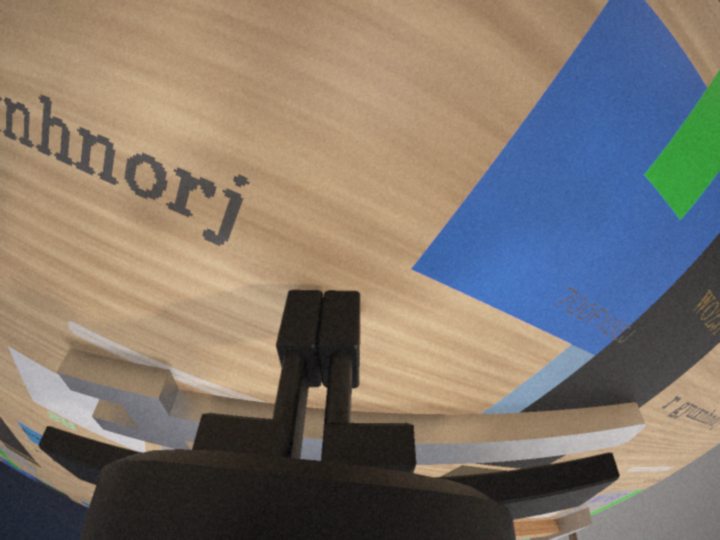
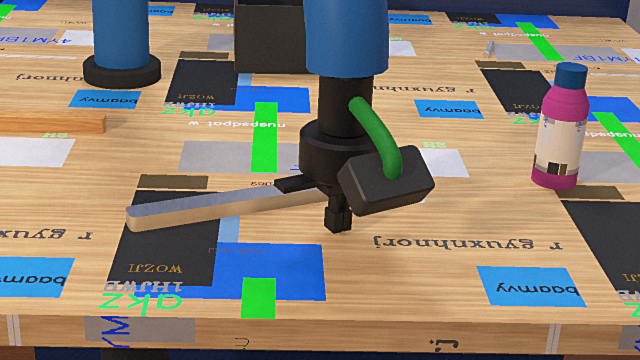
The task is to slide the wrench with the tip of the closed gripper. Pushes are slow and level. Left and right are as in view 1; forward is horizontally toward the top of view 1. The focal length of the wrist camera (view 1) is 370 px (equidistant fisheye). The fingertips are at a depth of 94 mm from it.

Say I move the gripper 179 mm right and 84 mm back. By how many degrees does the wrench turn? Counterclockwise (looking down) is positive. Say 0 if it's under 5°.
0

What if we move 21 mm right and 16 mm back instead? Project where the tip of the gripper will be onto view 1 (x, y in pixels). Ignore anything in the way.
[403, 353]

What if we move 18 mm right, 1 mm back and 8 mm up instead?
[397, 341]
